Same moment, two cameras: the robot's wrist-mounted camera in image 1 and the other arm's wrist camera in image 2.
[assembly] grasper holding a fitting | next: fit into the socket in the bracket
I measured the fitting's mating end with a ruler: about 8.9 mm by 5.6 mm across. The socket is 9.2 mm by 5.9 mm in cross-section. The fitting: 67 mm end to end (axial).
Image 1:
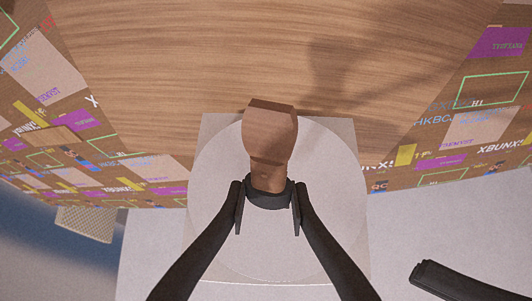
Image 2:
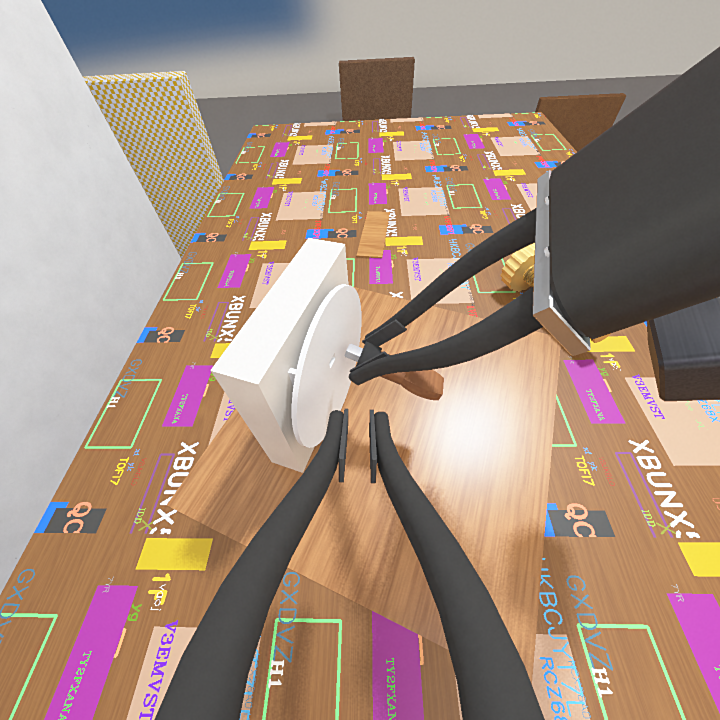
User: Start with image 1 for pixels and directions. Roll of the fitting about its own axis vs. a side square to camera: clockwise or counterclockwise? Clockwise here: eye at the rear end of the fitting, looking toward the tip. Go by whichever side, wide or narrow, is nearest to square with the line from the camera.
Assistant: Clockwise
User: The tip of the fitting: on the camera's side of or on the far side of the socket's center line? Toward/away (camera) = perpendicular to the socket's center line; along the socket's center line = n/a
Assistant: Camera's side
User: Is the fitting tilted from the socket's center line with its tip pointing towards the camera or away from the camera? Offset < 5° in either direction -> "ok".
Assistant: Towards
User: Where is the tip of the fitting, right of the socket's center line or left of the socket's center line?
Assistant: Left
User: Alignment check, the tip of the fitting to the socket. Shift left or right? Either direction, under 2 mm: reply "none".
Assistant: Right
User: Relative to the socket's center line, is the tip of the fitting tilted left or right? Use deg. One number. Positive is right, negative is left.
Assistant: 2.9
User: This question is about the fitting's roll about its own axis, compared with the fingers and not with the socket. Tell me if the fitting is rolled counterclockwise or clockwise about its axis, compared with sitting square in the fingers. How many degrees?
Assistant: Clockwise, 15.6°
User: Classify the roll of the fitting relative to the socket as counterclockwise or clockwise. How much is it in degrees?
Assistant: Clockwise, 15.6°
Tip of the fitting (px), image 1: (267, 206)
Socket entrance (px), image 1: (281, 203)
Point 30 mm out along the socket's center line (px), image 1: (286, 184)
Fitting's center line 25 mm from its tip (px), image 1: (268, 177)
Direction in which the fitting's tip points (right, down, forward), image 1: [-0.01, 0.73, 0.68]
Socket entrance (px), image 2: (332, 360)
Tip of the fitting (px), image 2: (346, 349)
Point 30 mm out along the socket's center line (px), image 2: (376, 371)
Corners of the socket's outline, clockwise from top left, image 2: (334, 352), (335, 357), (330, 368), (329, 362)
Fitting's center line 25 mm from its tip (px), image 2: (382, 364)
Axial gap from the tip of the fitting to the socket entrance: 7.4 mm
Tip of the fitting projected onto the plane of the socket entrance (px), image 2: (336, 347)
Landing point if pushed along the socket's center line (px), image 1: (267, 209)
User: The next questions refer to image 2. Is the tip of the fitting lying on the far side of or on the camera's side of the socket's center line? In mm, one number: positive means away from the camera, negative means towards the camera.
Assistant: 1.4
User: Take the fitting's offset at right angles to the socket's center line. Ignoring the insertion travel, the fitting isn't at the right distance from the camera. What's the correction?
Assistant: Bring it closer to the camera.
